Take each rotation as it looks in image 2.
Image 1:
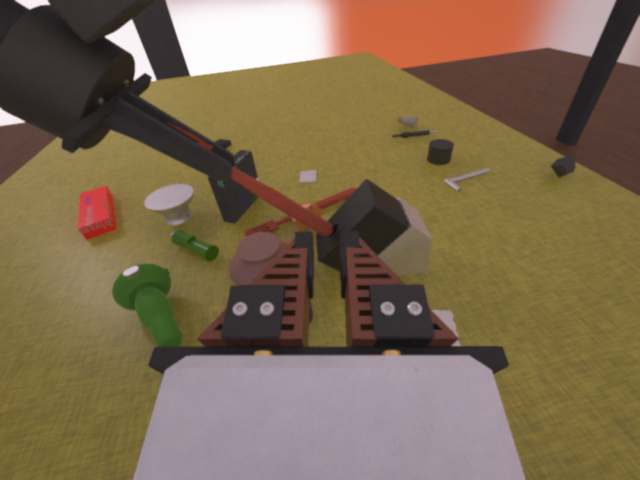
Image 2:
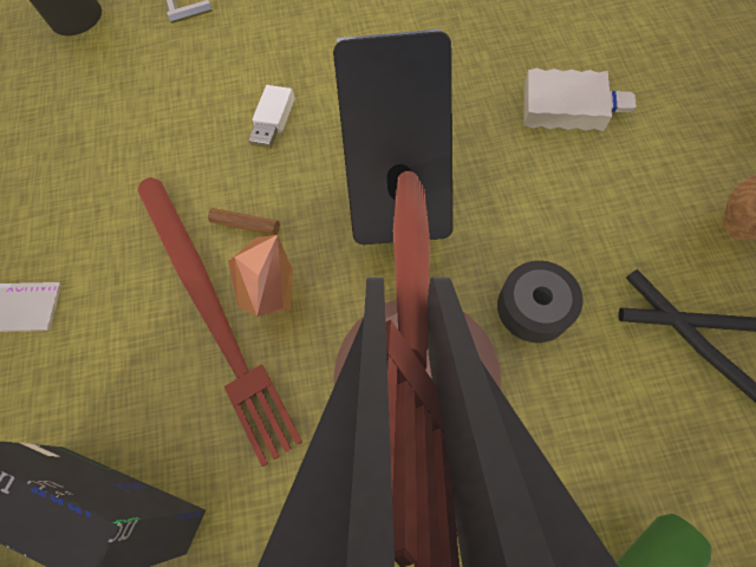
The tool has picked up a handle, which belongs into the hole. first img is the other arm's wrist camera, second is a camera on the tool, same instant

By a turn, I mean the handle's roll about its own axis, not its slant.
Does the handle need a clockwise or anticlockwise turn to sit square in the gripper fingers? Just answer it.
Clockwise
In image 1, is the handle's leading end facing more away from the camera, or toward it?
Away
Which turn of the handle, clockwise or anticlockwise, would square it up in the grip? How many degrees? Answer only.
Clockwise, 32°
